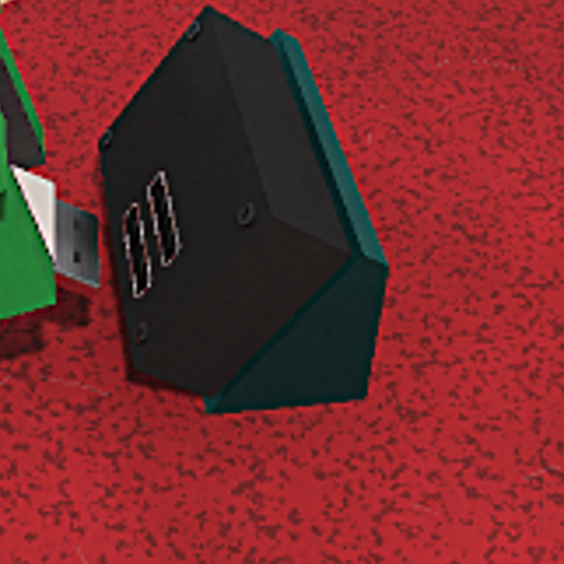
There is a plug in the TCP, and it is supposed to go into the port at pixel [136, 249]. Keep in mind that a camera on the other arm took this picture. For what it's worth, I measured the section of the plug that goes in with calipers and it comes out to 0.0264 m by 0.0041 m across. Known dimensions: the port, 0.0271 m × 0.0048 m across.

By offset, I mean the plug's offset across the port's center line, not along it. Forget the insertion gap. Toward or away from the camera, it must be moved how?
Away from the camera
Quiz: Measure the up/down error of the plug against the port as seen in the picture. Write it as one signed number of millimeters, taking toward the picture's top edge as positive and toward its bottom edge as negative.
-5.2 mm
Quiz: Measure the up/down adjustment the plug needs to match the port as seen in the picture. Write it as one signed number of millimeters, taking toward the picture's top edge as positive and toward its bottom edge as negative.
+5.2 mm
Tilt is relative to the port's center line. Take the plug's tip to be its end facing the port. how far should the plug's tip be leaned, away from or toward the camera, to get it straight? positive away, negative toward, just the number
+8.2°
